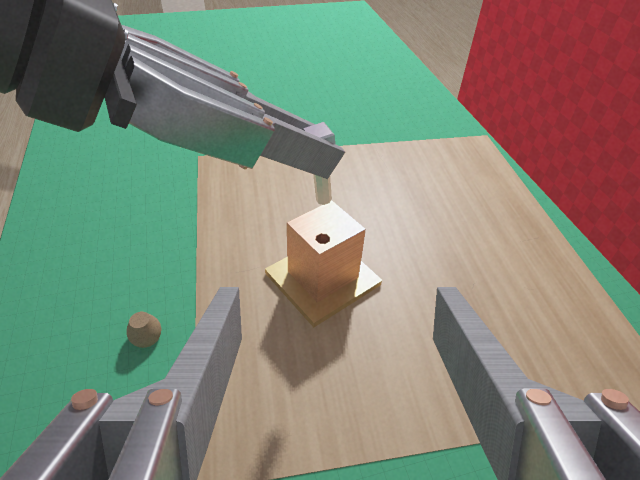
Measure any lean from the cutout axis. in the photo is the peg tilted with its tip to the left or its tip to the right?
right
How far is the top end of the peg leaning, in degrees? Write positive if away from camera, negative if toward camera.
-3°
